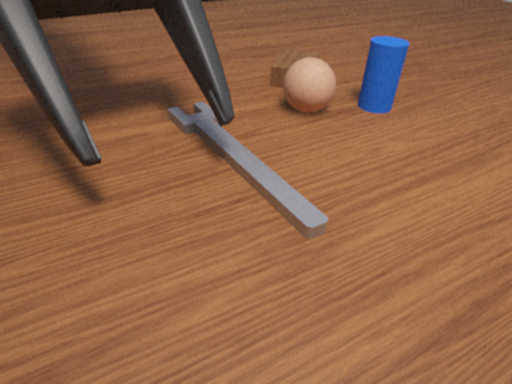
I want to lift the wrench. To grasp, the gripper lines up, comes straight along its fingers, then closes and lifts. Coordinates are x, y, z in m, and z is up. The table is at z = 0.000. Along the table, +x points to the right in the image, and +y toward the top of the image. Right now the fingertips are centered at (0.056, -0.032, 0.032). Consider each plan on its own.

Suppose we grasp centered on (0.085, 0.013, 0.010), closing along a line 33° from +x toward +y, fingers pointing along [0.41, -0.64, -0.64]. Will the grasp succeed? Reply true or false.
false

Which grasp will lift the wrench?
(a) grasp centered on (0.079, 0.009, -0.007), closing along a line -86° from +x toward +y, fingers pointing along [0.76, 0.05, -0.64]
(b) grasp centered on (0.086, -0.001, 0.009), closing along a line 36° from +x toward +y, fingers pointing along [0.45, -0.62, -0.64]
(b)

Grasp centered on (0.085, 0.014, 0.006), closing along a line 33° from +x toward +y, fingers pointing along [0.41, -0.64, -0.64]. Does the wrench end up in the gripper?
Yes
